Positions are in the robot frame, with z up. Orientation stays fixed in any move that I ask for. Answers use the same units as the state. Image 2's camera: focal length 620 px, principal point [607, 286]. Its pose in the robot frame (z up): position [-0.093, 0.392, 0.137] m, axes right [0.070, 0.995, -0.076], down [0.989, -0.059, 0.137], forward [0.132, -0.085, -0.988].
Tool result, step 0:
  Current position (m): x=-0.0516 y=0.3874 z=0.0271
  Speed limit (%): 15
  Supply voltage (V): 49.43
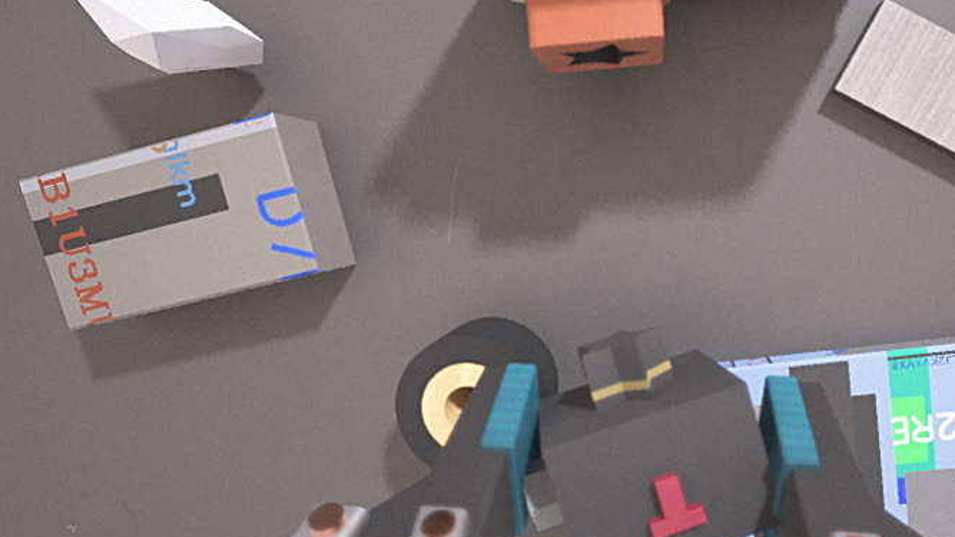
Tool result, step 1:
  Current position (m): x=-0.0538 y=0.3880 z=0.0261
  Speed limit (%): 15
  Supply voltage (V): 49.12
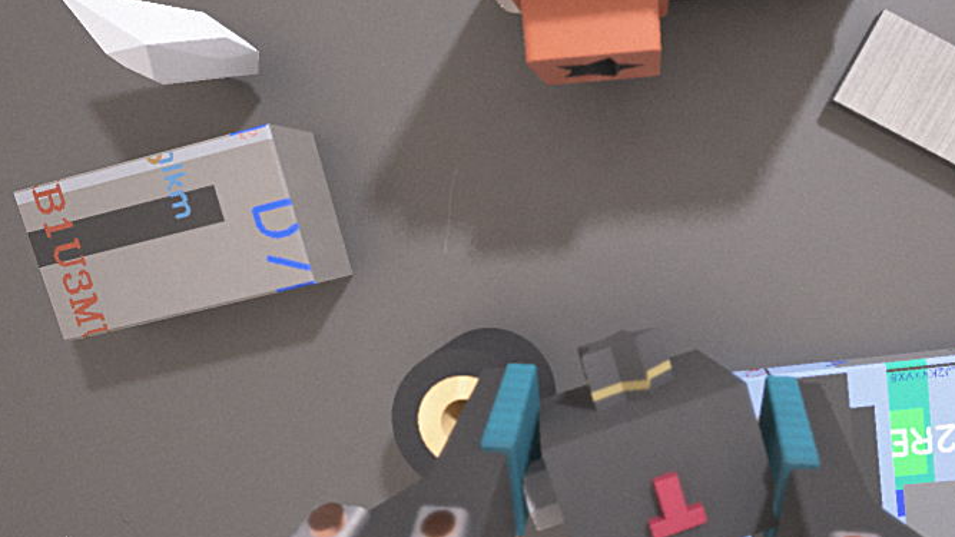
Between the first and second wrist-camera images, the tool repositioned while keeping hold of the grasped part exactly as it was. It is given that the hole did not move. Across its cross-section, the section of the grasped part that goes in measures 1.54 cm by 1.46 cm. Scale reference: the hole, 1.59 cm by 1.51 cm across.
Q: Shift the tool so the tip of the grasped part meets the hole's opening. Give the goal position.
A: x=-0.1001 y=0.3879 z=0.0198
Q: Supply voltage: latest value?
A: 49.12 V
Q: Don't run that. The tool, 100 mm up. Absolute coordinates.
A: x=-0.0538 y=0.3880 z=0.1261
